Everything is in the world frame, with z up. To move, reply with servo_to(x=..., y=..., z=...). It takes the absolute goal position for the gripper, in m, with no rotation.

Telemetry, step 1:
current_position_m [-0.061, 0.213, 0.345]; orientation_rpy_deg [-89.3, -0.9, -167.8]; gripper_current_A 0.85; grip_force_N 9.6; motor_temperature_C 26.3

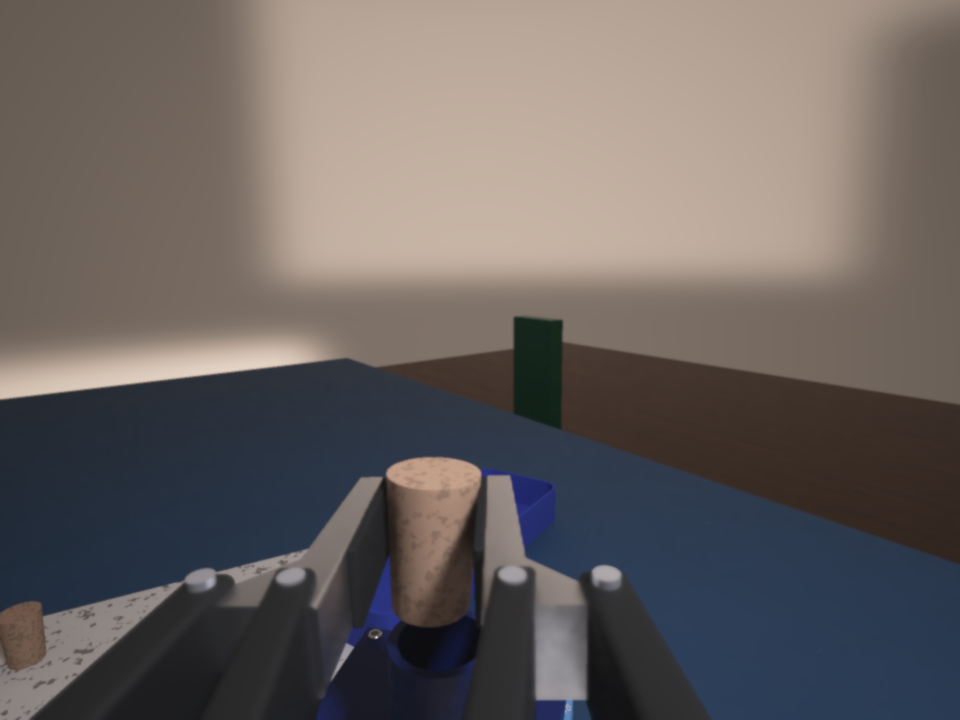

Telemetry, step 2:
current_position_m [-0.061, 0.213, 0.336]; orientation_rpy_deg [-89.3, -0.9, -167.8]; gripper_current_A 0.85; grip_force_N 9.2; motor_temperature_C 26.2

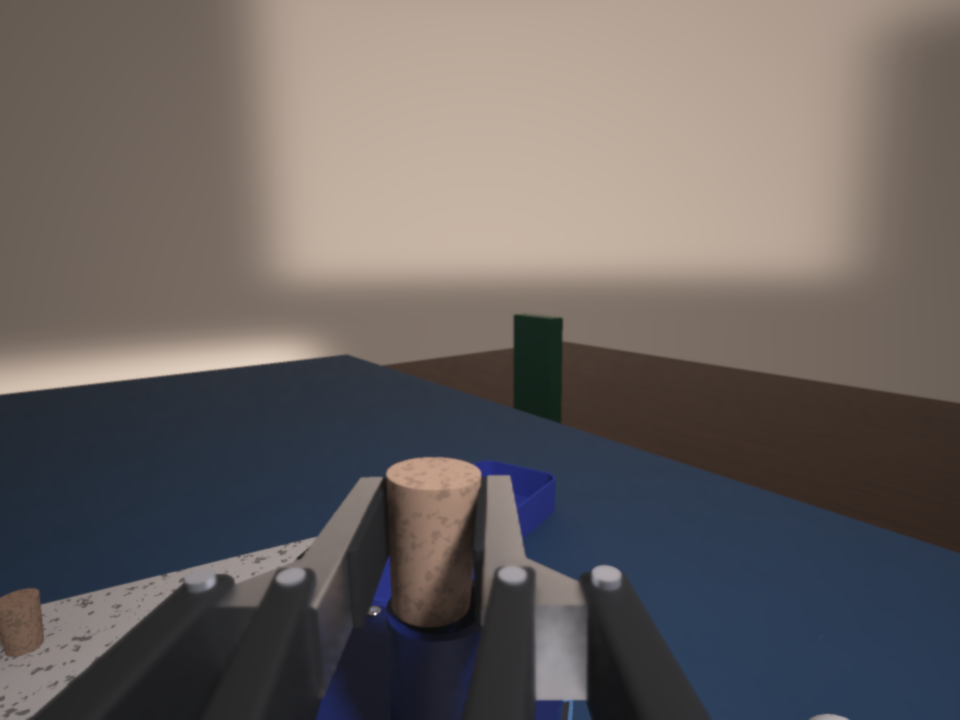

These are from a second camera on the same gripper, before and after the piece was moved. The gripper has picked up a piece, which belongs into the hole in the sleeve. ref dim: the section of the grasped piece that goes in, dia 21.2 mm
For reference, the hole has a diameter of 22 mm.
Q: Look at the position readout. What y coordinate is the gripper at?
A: 0.213 m
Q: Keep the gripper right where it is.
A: servo_to(x=-0.061, y=0.213, z=0.336)
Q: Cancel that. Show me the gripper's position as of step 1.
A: [-0.061, 0.213, 0.345]
